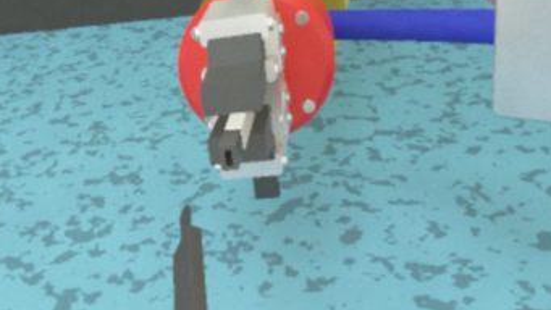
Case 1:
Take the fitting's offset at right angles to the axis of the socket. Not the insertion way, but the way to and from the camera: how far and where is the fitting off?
6.1 mm too far from the camera
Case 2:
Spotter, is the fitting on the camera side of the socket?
No
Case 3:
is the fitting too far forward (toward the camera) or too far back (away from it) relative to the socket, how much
too far back, 6.1 mm
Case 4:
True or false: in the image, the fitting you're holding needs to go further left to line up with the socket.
False
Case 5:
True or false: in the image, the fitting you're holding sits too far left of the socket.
True
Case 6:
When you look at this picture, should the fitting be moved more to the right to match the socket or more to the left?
right
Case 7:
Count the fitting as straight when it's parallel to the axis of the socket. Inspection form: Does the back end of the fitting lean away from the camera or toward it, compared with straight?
The back end leans 7° away from the camera.
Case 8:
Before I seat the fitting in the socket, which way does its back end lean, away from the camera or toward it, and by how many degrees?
Away from the camera, by 7 degrees.
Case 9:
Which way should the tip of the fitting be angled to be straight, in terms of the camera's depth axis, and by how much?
Away from the camera, 7°
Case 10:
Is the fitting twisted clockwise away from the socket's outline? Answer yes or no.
Yes
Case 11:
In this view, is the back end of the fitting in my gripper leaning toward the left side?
No
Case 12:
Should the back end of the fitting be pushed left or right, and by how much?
Left, 15°
